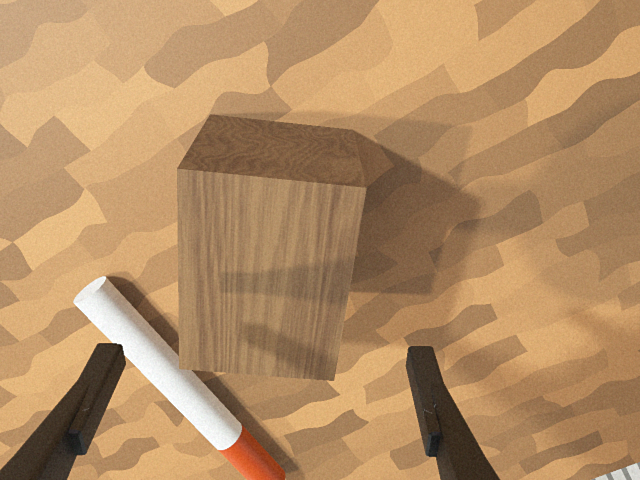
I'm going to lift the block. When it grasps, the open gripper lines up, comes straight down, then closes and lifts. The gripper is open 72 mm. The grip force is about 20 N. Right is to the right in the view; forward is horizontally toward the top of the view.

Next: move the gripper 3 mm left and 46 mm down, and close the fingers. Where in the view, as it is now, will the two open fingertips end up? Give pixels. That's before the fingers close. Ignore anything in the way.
[159, 261] and [376, 264]

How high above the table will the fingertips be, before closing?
43 mm

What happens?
It's held firmly, and lifts cleanly.

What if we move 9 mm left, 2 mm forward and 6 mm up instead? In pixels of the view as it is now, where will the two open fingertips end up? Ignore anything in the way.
[80, 363] and [376, 366]

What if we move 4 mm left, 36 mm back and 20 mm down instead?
[152, 400] and [377, 401]
